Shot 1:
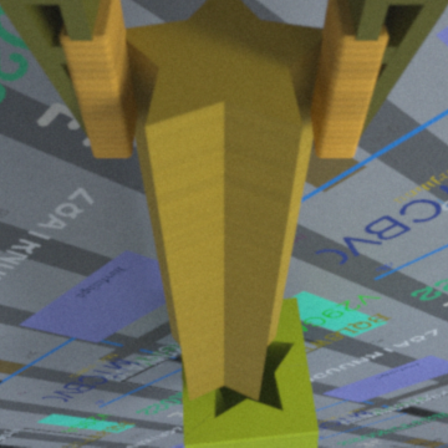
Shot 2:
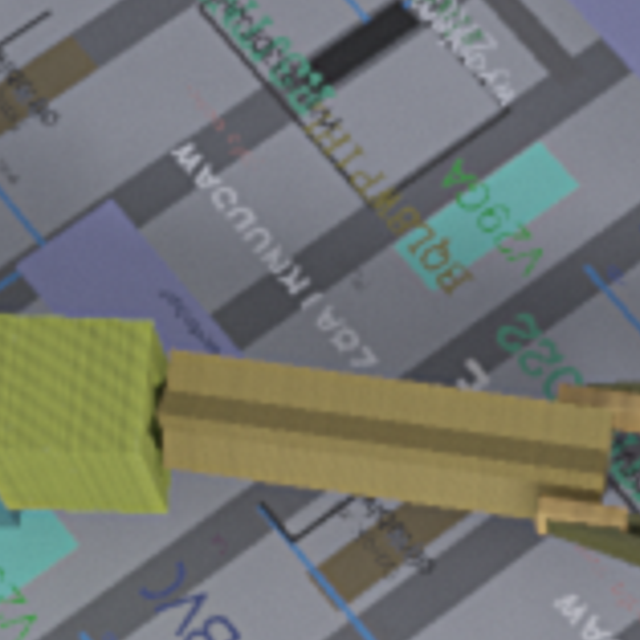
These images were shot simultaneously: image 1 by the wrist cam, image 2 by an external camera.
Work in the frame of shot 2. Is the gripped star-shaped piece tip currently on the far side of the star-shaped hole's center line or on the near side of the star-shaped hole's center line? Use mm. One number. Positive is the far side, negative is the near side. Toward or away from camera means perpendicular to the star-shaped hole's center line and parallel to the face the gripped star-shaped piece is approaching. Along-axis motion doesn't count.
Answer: 6.1
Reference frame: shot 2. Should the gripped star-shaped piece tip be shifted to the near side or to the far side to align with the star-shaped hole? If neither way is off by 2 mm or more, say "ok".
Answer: Near side
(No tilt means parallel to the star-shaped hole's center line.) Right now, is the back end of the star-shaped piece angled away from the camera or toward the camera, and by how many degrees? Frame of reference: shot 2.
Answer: Toward the camera, 3 degrees
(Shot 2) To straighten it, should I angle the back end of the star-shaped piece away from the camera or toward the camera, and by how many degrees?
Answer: Away from the camera, 3 degrees
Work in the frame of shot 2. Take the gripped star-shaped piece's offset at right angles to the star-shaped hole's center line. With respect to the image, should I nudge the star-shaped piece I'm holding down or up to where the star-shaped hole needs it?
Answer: down
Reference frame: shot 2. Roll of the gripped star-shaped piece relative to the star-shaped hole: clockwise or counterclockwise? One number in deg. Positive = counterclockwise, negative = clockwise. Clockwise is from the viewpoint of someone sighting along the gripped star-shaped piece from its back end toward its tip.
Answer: -4
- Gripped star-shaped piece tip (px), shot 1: [223, 353]
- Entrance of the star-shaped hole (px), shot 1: [244, 366]
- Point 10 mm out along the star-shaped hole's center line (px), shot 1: [241, 355]
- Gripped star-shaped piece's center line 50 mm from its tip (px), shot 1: [223, 283]
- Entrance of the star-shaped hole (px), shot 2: [160, 419]
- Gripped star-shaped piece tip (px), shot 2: [171, 406]
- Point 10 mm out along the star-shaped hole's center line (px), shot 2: [195, 420]
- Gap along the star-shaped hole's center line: 2.0 mm
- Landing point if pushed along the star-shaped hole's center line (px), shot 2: [164, 406]
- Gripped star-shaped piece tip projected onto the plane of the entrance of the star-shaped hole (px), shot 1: [224, 355]
